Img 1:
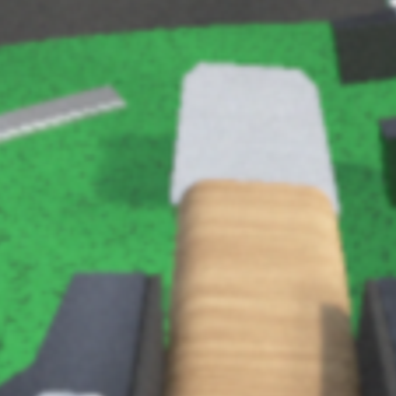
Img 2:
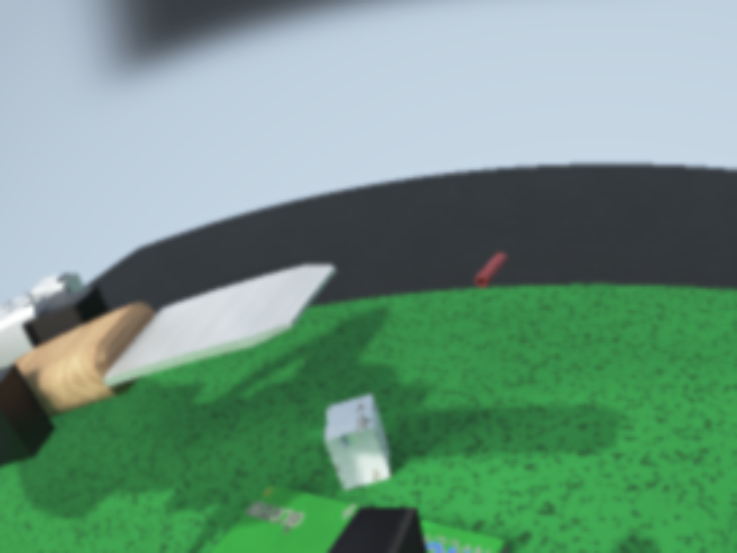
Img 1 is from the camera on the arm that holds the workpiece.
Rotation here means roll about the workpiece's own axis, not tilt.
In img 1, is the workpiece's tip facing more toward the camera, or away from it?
away
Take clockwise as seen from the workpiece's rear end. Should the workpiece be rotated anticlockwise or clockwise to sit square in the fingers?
anticlockwise
